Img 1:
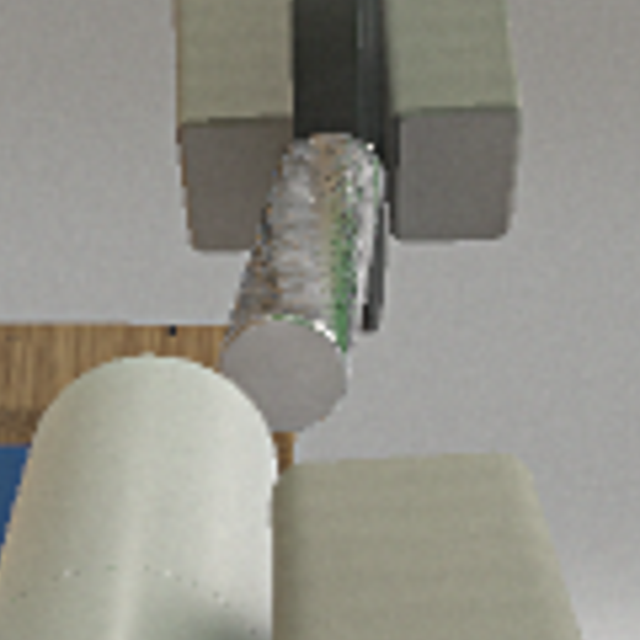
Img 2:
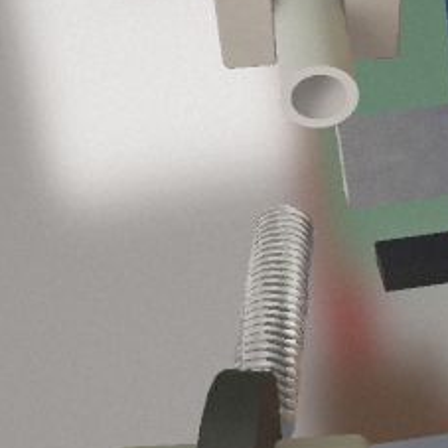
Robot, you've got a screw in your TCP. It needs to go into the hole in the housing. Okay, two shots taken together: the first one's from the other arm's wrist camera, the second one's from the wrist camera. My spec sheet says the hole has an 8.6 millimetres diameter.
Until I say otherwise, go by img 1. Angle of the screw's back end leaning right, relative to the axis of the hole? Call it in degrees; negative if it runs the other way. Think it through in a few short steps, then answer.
Tip at (282, 376)
50 mm back along its center line: (349, 101)
If it were straight, that would be at (276, 169)
The difference has a component of 68.7 px right
At about 12.39 px/mm, that's 68.7 / 12.39 = 5.5 mm
Its back end leans asin(5.5 / 50) = 6° that way, so its tip points left
Final answer: 6

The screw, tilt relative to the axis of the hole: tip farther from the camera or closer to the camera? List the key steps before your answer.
Tip at (282, 376)
50 mm back along its center line: (349, 101)
If it were straight, that would be at (276, 169)
The difference has a component of 73.9 px closer to the camera
At about 12.08 px/mm, that's 73.9 / 12.08 = 6.1 mm
Its back end leans asin(6.1 / 50) = 7° that way, so its tip points farther from the camera
Final answer: Farther

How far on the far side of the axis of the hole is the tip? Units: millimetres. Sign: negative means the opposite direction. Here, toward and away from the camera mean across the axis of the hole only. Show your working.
Img 1: tip at (282, 376), hole at (152, 472)
Img 2: tip at (285, 225), hole at (319, 97)
Let g be the gap along the axis, d the offset away from img 1's camera, and s the offset to the right in img 1
s ≈ 6.6 mm
In img 1 it looks 6.5 mm out along the axis: 0.38 g - 0.92 d + 0.08 s = 6.5
In img 2 it looks 16.5 mm out along the axis: 0.61 g + 0.79 d + 0.03 s = 16.5
Solving: g = 22.9 mm, d = 3.0 mm
Final answer: 3.0

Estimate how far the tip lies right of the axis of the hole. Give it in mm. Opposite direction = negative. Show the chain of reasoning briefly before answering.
Tip at (282, 376), hole at (152, 472)
Gap along the axis ≈ 22.9 mm
Pushed straight in, it lands at (286, 534)
Its miss has a component of 136.2 px right
Scale that way ≈ 20.74 px/mm
Offset = 136.2 / 20.74 = 6.6 mm
Final answer: 6.6
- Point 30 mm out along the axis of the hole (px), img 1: (176, 288)
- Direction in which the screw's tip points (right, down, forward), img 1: [-0.15, 0.37, -0.92]
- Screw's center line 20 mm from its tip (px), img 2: (270, 338)
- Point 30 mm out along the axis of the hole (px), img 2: (336, 245)
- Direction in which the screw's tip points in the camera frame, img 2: [0.10, -0.76, 0.64]
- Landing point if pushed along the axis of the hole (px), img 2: (279, 118)

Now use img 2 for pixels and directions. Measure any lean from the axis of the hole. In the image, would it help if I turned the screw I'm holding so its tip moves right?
No

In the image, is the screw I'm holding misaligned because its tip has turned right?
Yes
